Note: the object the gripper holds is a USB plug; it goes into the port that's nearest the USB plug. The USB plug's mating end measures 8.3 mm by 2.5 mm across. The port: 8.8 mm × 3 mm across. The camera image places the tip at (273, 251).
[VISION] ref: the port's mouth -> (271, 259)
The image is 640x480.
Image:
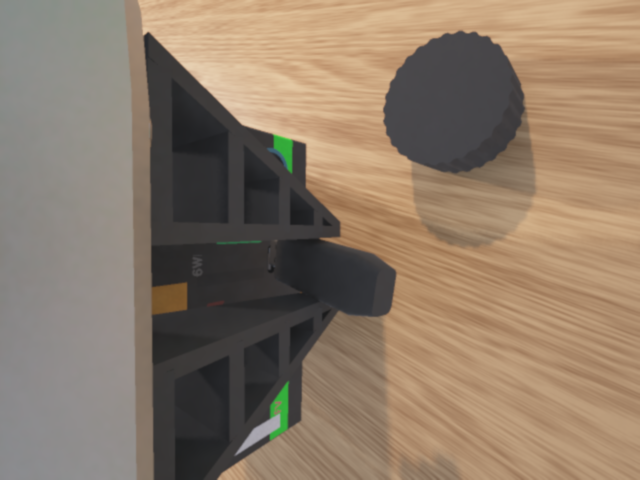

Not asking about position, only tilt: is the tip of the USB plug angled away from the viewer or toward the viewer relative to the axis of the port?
away
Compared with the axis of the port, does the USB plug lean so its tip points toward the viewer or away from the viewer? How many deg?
away, 8.1°
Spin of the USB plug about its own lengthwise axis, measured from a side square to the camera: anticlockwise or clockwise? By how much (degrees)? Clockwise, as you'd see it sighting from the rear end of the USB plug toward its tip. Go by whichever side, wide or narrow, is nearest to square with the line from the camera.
anticlockwise, 18.7°
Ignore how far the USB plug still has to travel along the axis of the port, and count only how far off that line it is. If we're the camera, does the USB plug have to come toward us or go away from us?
away from us
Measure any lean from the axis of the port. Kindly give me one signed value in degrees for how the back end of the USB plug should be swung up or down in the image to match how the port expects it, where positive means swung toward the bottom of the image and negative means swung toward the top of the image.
-8.6°
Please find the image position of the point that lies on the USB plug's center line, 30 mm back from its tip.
(349, 279)
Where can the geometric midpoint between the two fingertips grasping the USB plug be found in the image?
(328, 264)
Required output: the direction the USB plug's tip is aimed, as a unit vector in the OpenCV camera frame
[-0.65, -0.18, 0.73]
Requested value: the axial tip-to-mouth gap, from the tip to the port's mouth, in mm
7.0 mm
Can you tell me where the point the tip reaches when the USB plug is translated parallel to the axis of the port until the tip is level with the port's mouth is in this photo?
(256, 249)
